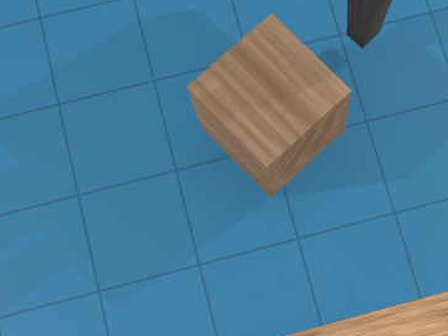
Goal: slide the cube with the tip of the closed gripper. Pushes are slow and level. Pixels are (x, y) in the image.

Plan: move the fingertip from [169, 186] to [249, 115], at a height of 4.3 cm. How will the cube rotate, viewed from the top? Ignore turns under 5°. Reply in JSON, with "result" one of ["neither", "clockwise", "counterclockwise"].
{"result": "neither"}
